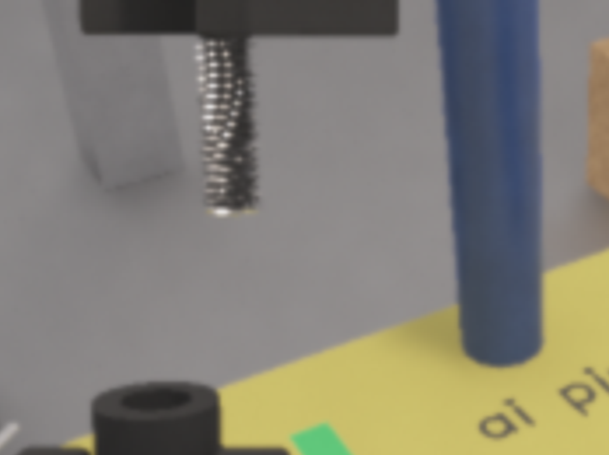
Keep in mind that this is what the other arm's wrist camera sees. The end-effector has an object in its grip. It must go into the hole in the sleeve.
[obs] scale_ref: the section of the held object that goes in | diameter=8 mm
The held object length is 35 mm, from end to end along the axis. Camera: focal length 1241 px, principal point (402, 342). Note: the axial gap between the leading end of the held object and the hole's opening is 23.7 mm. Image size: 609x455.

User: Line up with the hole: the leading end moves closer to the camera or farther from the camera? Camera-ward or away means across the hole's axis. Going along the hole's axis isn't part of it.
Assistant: Closer
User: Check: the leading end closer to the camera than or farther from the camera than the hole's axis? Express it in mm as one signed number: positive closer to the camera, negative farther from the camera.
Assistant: -4
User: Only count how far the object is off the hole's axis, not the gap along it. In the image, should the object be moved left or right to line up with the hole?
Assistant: Left
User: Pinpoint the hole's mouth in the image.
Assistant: (156, 399)
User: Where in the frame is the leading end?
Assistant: (232, 210)
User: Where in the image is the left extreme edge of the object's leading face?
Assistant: (202, 211)
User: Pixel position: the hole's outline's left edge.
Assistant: (119, 401)
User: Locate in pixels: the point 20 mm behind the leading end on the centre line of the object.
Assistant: (226, 52)
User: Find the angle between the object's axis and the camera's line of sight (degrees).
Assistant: 81 deg
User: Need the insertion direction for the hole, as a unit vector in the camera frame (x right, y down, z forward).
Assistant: [0.01, 0.97, 0.26]
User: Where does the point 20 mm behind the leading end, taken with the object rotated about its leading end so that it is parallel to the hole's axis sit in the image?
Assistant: (226, 52)
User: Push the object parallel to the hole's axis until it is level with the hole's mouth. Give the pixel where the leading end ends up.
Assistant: (239, 385)
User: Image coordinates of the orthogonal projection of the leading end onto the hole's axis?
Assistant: (145, 218)
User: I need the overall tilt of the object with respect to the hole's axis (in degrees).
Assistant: 0 deg
